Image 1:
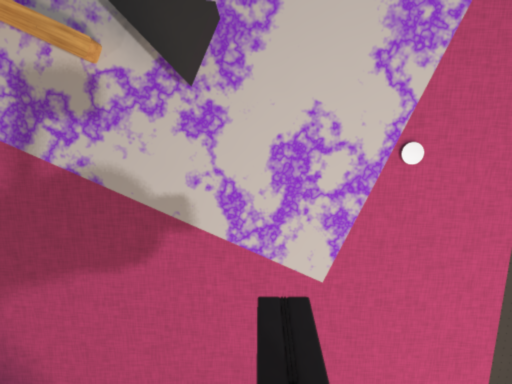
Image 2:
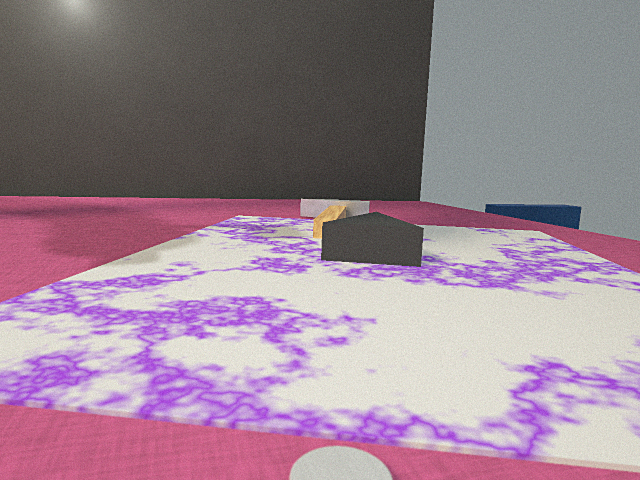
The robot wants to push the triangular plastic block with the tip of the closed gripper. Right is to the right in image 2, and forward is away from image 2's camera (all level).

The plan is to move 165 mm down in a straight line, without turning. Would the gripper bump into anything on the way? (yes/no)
yes
